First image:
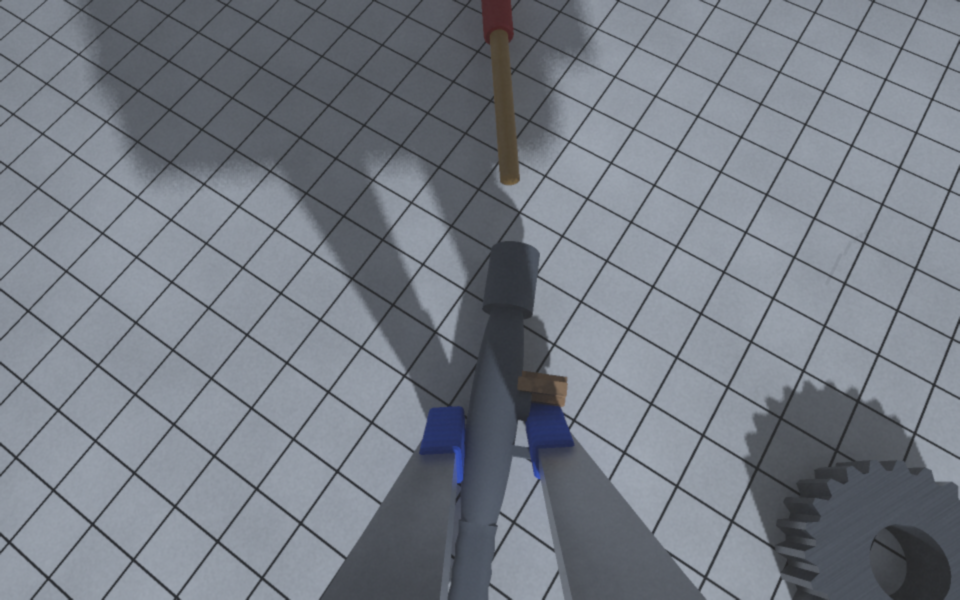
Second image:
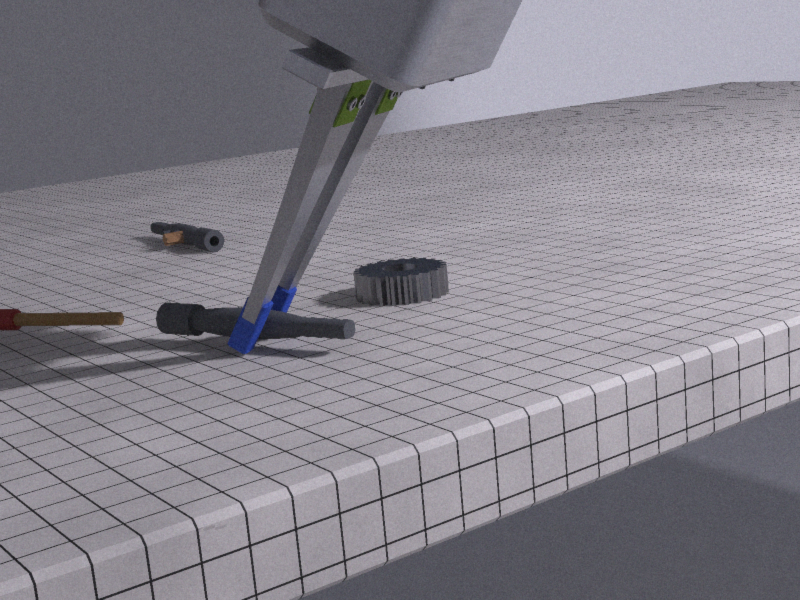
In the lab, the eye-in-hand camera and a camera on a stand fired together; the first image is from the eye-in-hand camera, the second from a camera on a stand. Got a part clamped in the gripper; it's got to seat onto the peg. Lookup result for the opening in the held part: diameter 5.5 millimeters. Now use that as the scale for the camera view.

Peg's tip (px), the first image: (510, 180)
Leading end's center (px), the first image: (515, 251)
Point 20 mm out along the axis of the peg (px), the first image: (515, 253)
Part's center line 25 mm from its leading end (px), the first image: (501, 353)
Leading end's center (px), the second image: (165, 318)
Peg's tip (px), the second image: (120, 318)
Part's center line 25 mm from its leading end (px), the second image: (219, 321)
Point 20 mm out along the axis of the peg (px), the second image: (167, 318)
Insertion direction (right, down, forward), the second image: [-0.95, 0.01, 0.32]
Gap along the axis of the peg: 19.5 mm
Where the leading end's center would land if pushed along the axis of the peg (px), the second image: (120, 318)
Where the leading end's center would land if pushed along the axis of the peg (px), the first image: (510, 179)
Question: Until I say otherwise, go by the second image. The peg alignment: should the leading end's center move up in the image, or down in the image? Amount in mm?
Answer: 0.1 mm down
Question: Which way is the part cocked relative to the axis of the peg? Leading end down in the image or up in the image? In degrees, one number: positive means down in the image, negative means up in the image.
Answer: -3
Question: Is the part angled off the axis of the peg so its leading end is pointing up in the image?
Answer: Yes
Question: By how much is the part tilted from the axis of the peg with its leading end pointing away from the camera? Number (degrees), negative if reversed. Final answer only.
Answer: 11
